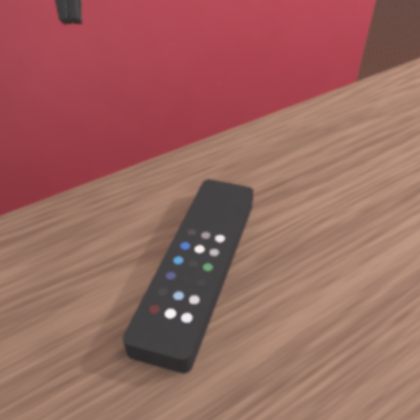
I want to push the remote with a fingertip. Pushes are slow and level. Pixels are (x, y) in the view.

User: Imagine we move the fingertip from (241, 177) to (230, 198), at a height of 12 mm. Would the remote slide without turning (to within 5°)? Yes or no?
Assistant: Yes
